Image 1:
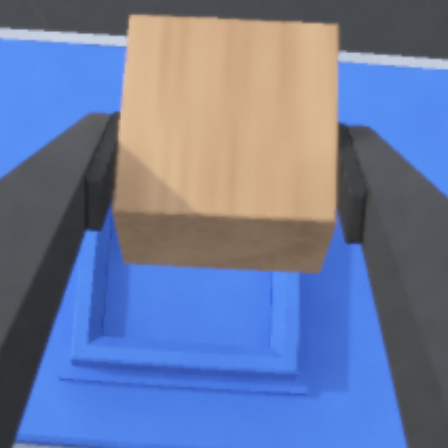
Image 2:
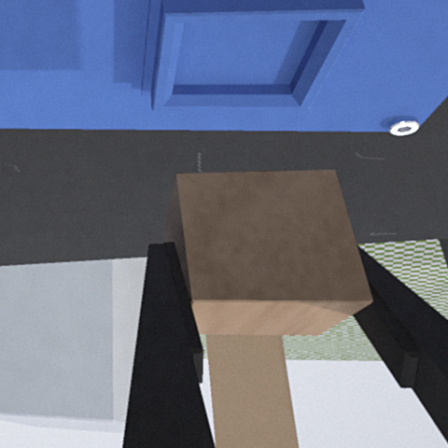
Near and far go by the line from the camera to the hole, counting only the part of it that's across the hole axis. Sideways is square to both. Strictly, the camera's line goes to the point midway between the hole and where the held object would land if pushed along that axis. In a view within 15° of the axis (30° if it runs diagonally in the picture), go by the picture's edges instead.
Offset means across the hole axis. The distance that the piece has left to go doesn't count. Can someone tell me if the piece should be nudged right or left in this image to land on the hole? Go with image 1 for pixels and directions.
It should be nudged left.
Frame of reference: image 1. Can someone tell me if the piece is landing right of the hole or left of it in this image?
It's landing right of it.
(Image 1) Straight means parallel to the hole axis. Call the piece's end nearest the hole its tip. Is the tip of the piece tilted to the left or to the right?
The tip is tilted to the right.
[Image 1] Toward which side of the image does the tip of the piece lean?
Right
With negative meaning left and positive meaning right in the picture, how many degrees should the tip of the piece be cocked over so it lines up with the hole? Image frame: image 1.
-3°
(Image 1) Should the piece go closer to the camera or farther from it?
Closer
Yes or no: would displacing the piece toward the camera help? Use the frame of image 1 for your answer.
Yes
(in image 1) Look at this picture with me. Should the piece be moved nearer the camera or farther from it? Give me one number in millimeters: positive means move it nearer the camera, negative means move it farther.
+3.3 mm
